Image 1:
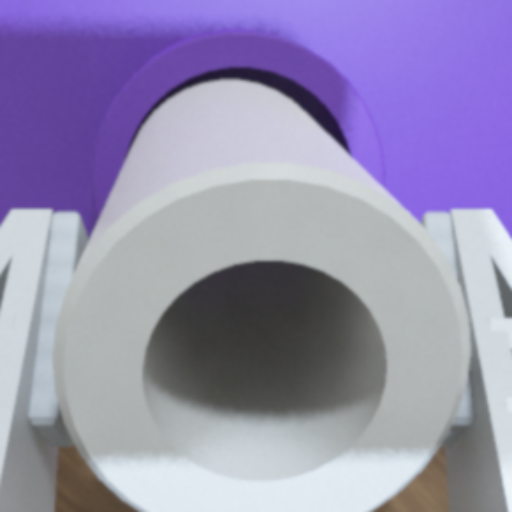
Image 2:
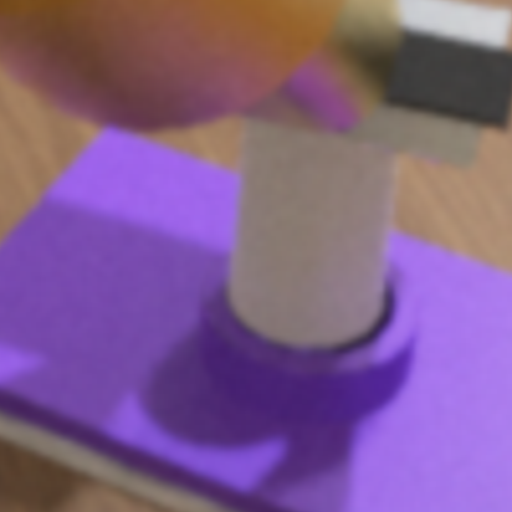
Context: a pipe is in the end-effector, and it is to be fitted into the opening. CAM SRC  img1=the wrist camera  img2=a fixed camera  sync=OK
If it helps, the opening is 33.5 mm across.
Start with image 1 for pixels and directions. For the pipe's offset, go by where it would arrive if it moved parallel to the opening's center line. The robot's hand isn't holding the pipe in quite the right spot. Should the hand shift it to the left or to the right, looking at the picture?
It should shift it to the right.
